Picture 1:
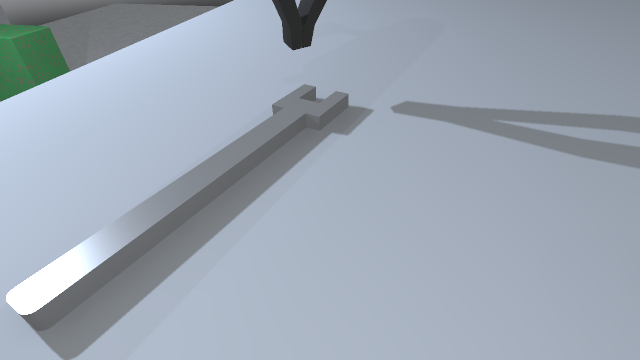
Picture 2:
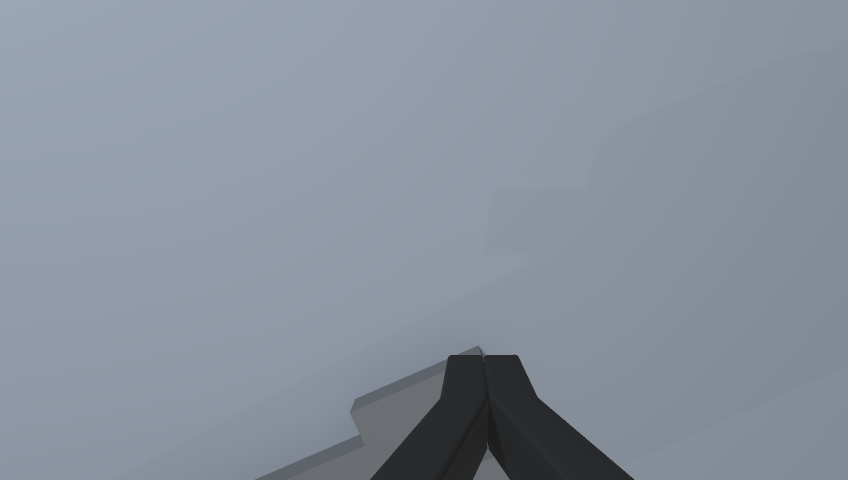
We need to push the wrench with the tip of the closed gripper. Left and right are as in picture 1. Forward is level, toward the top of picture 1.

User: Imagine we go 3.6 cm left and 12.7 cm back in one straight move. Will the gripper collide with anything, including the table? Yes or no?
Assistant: No
